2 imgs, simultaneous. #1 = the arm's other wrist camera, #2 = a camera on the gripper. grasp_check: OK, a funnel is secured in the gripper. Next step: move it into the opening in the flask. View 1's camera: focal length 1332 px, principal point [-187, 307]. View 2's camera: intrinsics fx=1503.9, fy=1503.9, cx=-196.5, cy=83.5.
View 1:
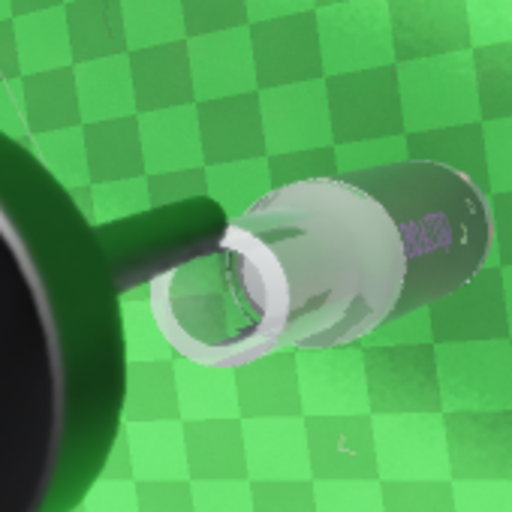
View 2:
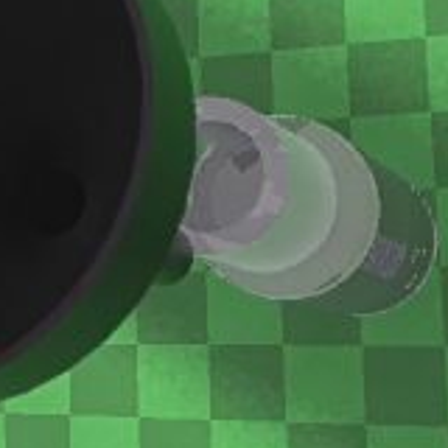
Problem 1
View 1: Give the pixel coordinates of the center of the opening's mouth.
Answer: [216, 296]

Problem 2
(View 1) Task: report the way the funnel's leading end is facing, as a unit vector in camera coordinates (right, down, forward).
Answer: [0.64, -0.21, 0.74]

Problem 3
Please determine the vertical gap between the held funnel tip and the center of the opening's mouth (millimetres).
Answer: 8

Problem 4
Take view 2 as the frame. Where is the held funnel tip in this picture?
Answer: [162, 255]

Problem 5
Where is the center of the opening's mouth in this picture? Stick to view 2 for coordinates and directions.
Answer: [207, 175]

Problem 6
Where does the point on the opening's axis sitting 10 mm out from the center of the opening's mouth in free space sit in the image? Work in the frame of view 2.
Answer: [181, 164]

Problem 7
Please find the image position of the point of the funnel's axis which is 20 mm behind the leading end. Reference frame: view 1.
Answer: [124, 253]

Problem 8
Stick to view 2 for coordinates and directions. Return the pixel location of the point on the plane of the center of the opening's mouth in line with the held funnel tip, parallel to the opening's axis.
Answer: [184, 261]

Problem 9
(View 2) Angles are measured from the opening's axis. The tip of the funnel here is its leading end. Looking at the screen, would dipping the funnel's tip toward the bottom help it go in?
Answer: No

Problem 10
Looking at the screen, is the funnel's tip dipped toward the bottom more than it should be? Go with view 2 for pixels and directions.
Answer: Yes

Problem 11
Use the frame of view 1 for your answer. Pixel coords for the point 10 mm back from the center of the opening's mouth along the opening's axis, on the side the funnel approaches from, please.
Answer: [183, 307]

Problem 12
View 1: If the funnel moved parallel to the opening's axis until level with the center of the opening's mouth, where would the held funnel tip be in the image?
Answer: [228, 217]

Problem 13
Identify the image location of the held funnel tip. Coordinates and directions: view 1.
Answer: [201, 223]

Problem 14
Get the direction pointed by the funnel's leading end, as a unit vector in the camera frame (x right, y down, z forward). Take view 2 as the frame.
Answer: [0.50, 0.24, 0.83]

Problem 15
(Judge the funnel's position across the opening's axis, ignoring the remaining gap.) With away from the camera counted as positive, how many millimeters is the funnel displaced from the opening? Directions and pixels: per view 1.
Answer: -4 mm
